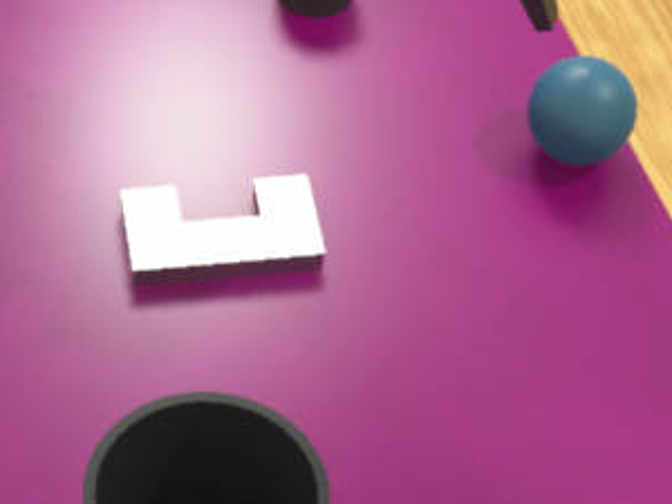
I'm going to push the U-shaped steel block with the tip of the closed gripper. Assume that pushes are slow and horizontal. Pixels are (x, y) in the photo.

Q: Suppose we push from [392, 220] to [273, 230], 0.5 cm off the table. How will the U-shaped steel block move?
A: It slides along with almost no turn.
